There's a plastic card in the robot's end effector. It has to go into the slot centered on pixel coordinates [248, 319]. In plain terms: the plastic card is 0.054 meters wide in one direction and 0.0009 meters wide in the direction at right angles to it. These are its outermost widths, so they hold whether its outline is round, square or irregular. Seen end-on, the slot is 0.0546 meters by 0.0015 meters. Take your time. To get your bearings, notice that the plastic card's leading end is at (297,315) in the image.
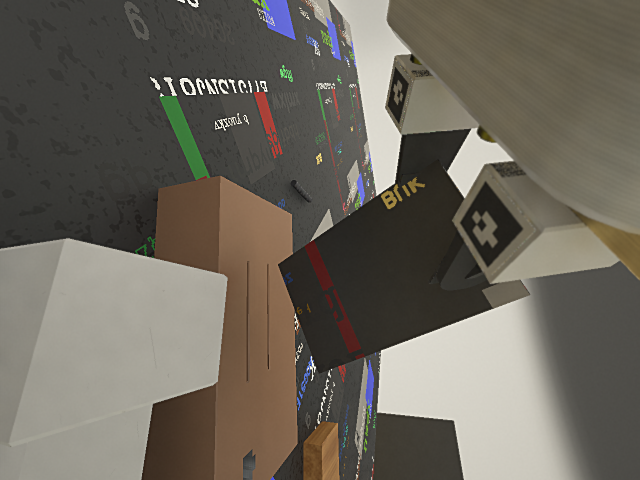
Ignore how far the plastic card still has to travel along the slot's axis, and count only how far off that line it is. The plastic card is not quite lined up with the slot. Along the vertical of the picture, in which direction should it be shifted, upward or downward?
Downward
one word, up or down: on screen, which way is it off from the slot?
up
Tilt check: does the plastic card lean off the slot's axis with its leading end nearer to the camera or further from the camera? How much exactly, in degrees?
18.8° further
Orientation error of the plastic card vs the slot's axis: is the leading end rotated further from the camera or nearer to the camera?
Further
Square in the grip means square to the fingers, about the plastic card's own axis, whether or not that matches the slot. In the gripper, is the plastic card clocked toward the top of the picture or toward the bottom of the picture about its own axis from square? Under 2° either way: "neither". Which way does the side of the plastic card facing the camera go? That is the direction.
Down
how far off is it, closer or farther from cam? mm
farther, 7.6 mm
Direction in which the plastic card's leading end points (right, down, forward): [-0.73, 0.50, 0.46]
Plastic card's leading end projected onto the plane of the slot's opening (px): (257,315)
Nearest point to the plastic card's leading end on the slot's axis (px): (290,319)
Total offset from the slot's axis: 7.8 mm
